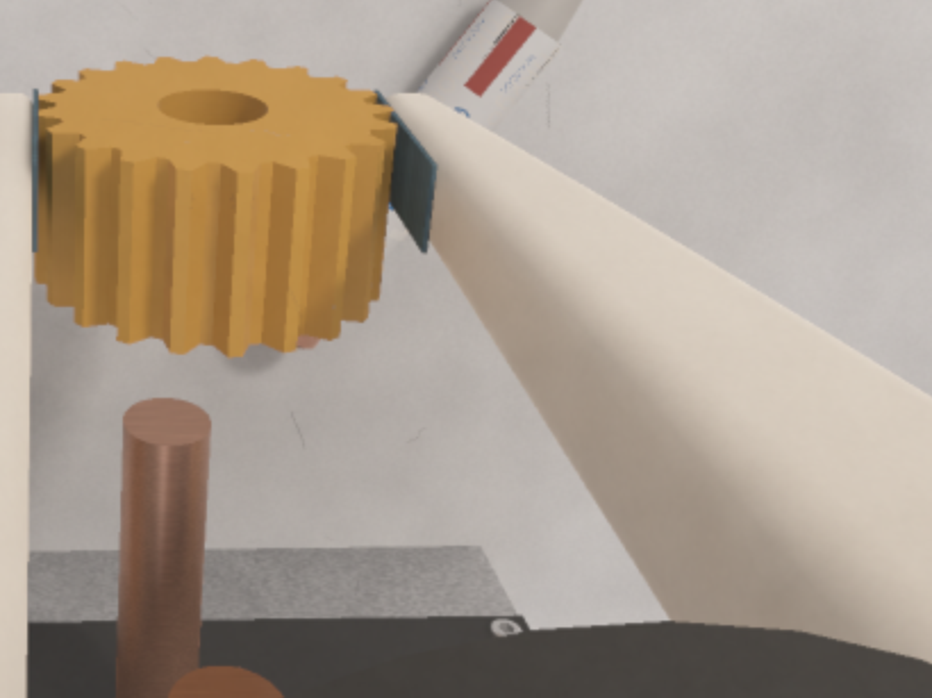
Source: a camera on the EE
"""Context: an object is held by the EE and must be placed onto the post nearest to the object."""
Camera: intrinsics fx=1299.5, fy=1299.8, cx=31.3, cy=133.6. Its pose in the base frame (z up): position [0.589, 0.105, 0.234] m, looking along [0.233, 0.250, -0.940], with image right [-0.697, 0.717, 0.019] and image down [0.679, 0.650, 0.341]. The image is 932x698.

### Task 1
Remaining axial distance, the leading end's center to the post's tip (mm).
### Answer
32.6 mm
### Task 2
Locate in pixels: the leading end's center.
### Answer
(204, 271)
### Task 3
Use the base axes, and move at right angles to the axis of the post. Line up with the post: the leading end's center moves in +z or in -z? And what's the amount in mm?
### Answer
-z, 14.3 mm
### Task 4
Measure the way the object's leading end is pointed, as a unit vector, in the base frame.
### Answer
[0.72, 0.70, 0.00]
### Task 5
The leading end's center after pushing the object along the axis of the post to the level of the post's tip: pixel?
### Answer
(194, 474)
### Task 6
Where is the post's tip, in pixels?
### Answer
(167, 421)
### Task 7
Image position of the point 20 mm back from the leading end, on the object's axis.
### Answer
(211, 134)
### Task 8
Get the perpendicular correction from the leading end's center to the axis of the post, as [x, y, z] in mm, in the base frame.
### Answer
[1.6, -1.7, -14.3]
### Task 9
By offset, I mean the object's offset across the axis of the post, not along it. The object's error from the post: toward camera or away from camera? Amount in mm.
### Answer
Toward camera, 13.8 mm.
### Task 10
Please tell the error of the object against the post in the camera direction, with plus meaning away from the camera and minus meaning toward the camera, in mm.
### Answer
-13.8 mm
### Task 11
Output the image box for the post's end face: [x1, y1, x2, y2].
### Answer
[123, 397, 211, 445]
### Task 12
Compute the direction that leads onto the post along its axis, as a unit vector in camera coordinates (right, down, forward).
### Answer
[0.00, 0.94, 0.34]
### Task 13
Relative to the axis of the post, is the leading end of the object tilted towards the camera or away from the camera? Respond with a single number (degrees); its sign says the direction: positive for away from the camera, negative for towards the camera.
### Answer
0
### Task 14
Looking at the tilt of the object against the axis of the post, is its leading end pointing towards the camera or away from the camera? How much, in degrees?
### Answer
0 degrees
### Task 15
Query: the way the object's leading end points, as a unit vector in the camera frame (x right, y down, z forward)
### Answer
[0.00, 0.94, 0.34]
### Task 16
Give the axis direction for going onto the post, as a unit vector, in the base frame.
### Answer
[0.72, 0.70, 0.00]
